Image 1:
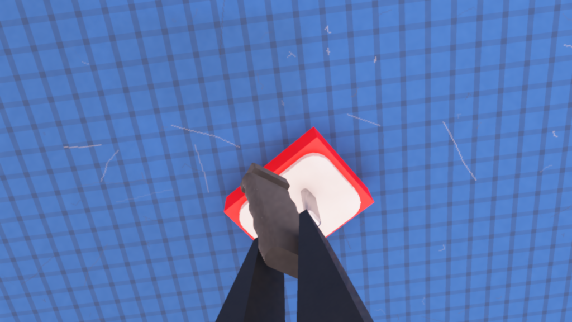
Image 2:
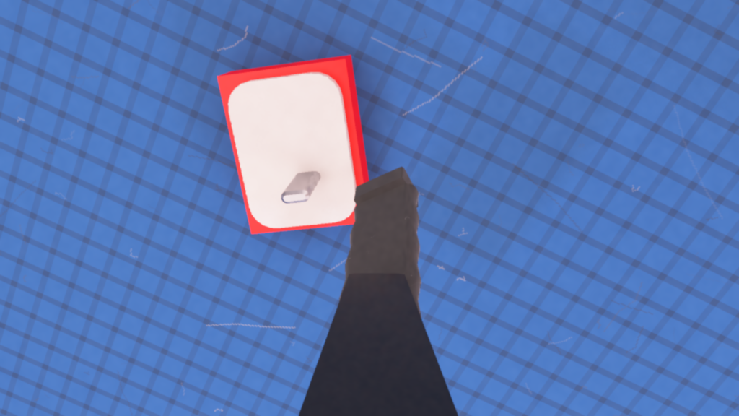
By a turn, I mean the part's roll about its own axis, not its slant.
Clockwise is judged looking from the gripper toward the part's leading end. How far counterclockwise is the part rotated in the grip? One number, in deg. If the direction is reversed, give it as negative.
27.3
